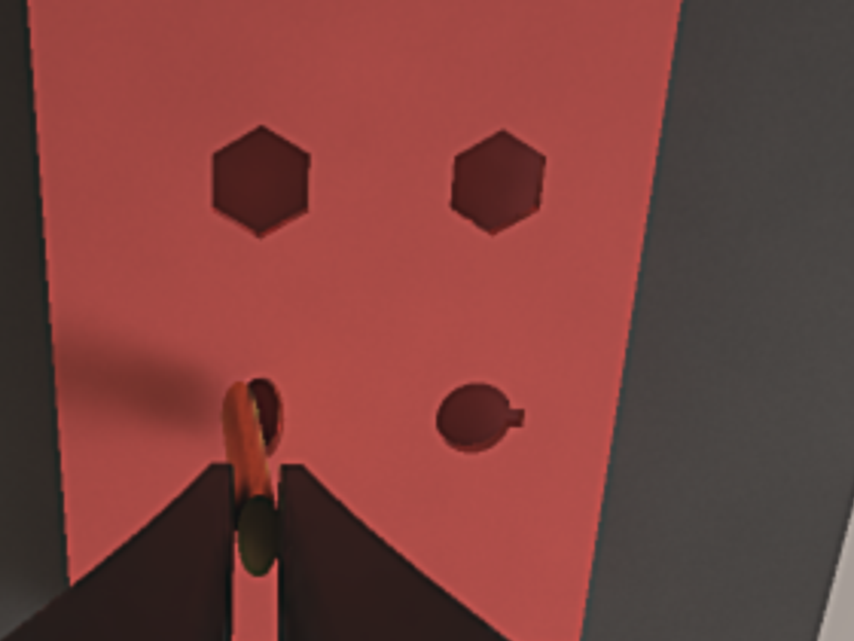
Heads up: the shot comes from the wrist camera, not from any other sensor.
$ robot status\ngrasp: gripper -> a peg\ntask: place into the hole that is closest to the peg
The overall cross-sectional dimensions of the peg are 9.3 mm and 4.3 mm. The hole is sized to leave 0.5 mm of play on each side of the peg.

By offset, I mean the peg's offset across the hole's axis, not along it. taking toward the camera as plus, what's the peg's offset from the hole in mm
+1.5 mm
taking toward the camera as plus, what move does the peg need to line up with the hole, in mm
-1.5 mm
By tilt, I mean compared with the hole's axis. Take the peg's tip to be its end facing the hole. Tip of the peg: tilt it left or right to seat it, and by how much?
Right by 3°
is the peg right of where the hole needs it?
no
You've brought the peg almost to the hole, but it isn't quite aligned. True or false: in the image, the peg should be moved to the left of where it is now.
False
